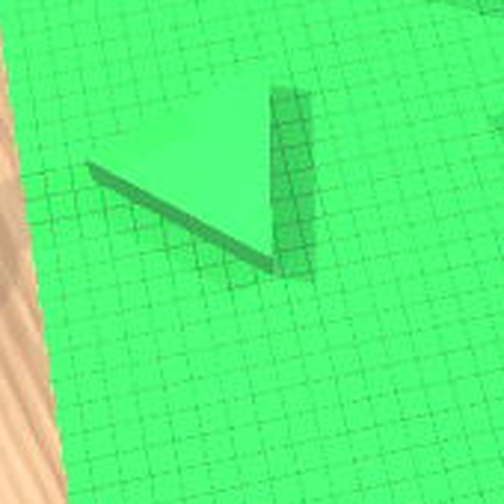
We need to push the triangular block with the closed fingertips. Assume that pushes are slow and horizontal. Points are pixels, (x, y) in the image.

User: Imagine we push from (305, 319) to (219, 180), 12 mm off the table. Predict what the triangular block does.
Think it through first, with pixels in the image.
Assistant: In the image, it goes mostly up.
The center of mass is at (209, 167).
The push's line passes through the center of mass.
Pushing up, through the center of mass, slides it with almost no turn.
Answer: It slides along with almost no turn.
